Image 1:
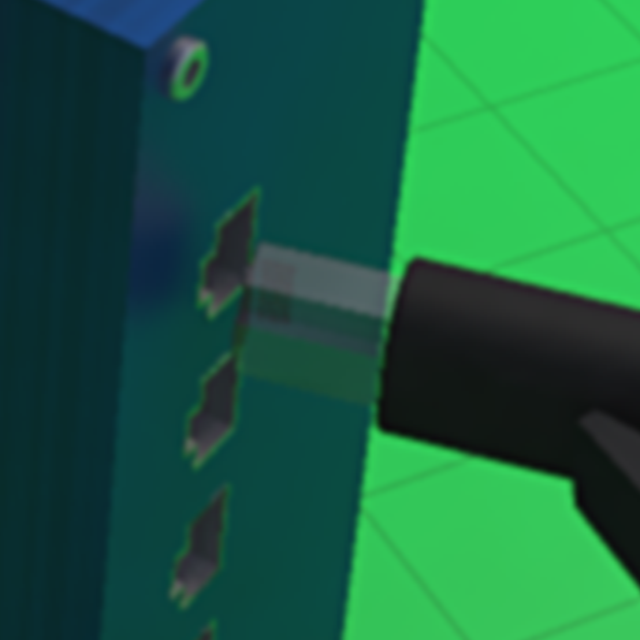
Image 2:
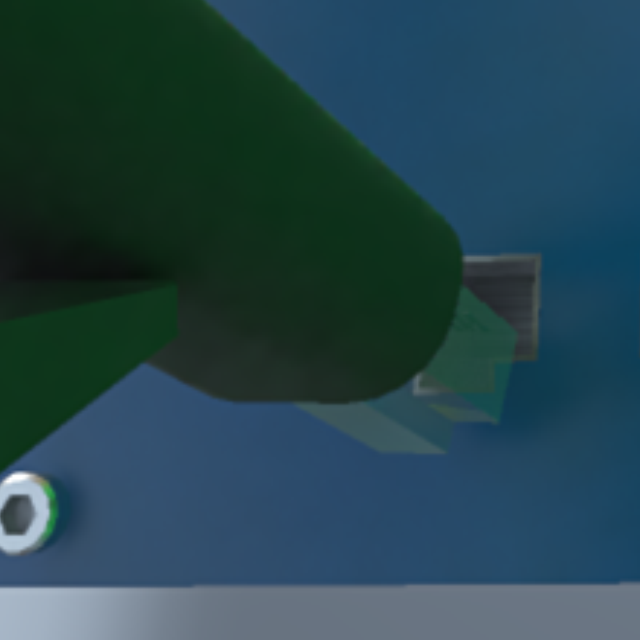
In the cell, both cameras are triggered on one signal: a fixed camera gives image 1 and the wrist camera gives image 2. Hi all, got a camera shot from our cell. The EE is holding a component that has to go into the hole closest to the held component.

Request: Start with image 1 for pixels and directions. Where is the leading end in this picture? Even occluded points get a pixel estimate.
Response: (245, 307)
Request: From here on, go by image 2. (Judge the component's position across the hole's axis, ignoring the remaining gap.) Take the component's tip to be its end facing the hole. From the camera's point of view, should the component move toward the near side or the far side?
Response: Toward the far side.
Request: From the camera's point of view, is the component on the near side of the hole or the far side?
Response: The near side.
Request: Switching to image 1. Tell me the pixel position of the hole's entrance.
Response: (232, 253)
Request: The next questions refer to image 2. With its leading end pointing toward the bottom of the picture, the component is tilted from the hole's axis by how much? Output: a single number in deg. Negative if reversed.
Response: 18
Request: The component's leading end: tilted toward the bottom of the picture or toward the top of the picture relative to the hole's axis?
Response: down
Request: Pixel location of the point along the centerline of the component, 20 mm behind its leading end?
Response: (284, 273)
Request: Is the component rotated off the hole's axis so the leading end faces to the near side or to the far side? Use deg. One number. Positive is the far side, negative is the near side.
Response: -1
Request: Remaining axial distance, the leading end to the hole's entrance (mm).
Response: 4.9 mm
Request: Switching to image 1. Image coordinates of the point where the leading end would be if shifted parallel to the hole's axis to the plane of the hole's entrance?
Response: (205, 286)
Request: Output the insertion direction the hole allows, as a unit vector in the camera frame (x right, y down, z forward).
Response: [-0.81, -0.35, 0.47]
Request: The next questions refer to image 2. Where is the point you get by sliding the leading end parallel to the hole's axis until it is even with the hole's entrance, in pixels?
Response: (465, 376)
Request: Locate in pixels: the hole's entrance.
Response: (457, 309)
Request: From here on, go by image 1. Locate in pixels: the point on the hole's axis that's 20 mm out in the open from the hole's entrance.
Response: (402, 339)
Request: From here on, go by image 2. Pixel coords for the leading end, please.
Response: (433, 377)
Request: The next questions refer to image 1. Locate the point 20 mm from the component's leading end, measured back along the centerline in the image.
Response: (442, 355)
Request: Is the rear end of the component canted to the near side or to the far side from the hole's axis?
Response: far side
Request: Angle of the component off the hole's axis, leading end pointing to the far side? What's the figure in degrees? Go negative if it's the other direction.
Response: -13
